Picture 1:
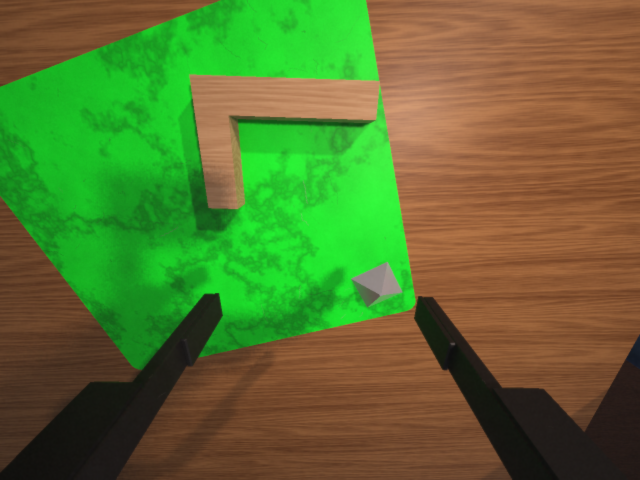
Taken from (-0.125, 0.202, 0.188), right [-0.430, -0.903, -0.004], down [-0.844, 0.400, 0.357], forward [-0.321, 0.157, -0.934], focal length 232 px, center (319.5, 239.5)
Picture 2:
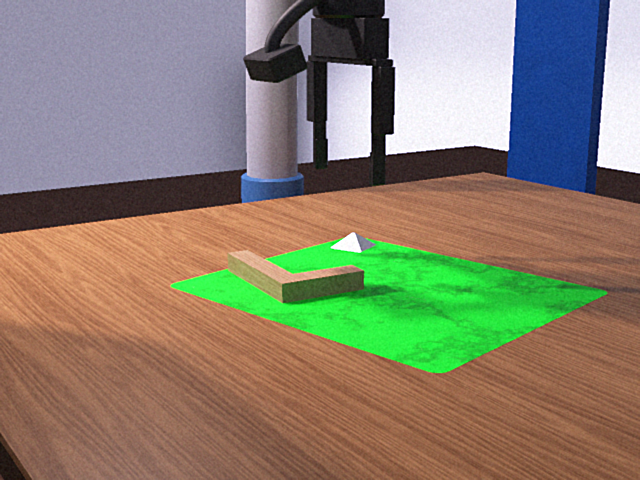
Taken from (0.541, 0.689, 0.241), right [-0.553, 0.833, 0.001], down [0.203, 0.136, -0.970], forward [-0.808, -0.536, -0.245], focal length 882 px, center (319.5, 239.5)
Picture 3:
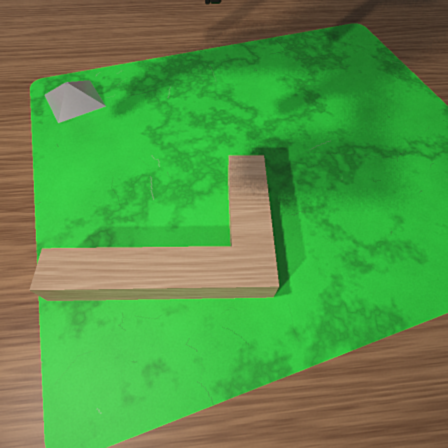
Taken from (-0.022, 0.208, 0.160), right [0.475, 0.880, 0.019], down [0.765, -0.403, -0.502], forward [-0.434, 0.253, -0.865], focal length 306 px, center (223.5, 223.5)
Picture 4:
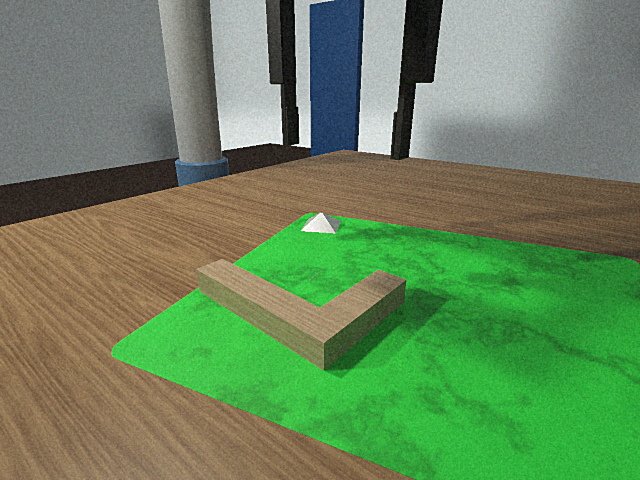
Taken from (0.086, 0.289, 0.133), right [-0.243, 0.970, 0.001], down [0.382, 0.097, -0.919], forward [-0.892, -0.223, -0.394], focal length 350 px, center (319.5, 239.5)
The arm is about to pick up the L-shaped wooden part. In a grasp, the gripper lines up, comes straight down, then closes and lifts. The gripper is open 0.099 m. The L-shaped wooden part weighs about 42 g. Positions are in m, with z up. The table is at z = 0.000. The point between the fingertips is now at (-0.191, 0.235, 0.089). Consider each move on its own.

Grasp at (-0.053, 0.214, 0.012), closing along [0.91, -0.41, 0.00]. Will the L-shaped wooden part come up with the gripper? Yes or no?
Yes

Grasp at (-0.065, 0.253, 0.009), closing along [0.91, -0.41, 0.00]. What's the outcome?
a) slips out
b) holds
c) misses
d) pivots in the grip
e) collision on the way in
e

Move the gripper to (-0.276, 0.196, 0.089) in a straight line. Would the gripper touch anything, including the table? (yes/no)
no

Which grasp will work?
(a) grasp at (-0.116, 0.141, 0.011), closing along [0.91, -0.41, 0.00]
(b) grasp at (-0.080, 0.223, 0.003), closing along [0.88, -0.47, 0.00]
(b)

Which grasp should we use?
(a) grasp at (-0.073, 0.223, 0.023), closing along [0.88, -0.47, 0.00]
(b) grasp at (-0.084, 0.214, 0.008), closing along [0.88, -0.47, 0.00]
(b)

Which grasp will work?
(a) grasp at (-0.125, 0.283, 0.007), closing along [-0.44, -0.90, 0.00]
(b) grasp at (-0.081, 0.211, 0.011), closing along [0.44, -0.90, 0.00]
(a)
